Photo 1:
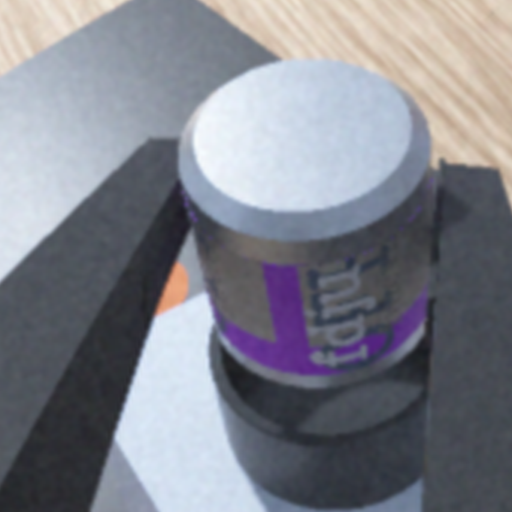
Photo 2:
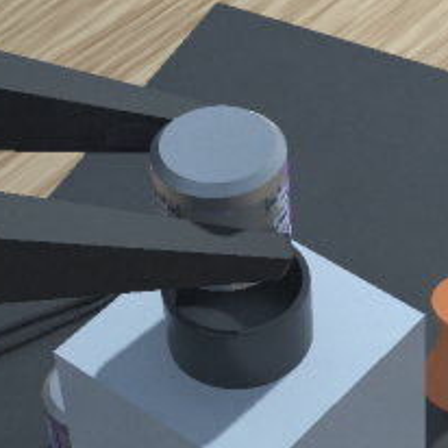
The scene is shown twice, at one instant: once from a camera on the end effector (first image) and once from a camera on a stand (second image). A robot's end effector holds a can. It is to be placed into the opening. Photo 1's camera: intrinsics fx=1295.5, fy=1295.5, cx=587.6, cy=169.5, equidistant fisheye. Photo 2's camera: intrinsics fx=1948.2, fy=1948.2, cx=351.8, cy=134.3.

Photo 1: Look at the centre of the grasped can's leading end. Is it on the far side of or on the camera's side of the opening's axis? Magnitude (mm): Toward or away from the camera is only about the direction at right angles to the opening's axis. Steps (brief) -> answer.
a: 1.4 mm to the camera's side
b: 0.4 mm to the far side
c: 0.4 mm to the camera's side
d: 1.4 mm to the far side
Photo 1: leading end at [324, 305], opening at [329, 340]
Photo 2: leading end at [225, 250], opening at [235, 280]
Let g be the gap along the axis, d the offset away from photo 1's camera, and s the offset to the right in photo 1
s ≈ -0.2 mm
In photo 1 it looks 4.2 mm out along the axis: 0.59 g + 0.81 d = 4.2
In photo 2 it looks -1.4 mm across the axis (right is positive): 0.95 d + 0.32 s = -1.4
Solving: g = 9.0 mm, d = -1.4 mm
Final answer: a
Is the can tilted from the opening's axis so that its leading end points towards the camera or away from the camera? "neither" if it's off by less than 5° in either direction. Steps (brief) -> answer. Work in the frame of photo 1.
If it were straight, the can would be seen about 38° from end-on
It's seen about 39° from end-on
Its top leans 39 - 38 = 1° away from the camera, so its leading end points towards the camera
Final answer: neither
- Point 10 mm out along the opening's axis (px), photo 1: [324, 290]
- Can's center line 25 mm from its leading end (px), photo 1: [305, 155]
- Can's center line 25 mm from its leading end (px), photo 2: [218, 157]
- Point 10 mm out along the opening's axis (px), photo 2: [232, 245]
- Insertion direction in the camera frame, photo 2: [0.02, 0.74, 0.67]
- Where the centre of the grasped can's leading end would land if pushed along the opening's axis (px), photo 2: [228, 281]
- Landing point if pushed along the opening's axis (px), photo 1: [328, 349]
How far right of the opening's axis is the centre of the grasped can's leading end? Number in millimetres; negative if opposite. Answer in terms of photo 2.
-1.4
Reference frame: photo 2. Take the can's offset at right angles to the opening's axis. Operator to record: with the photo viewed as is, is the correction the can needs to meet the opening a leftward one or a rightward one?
Rightward
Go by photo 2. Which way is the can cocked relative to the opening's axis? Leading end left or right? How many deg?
Left, 1°
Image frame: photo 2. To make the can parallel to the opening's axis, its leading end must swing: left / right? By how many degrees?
Right, 1°
